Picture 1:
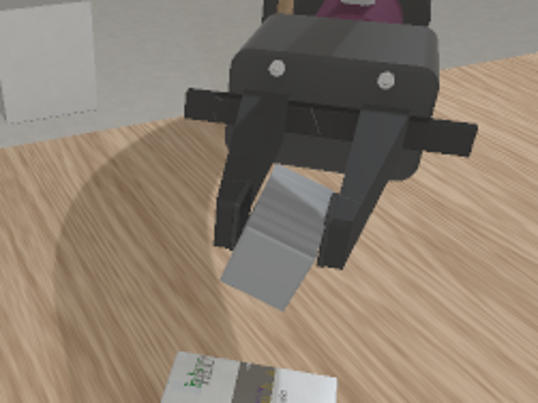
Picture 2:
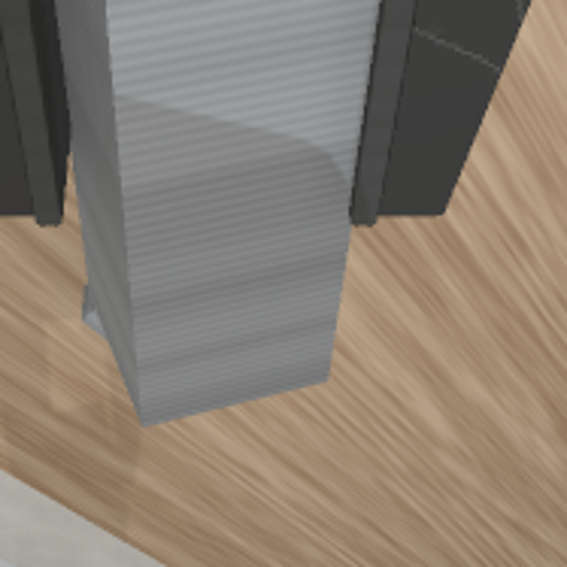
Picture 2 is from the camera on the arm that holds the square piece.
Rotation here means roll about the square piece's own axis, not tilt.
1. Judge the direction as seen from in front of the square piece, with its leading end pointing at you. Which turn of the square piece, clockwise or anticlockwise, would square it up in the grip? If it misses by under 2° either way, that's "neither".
anticlockwise
